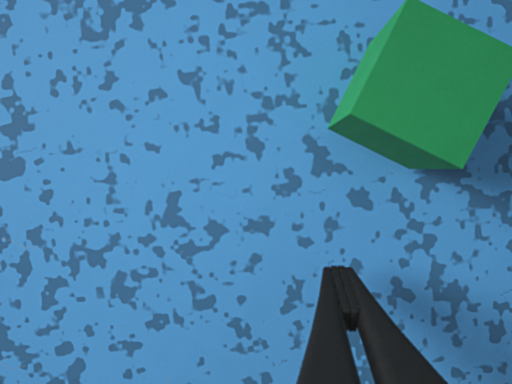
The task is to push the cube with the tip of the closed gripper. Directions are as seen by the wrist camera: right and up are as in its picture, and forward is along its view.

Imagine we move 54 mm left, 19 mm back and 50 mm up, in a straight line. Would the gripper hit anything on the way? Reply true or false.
false
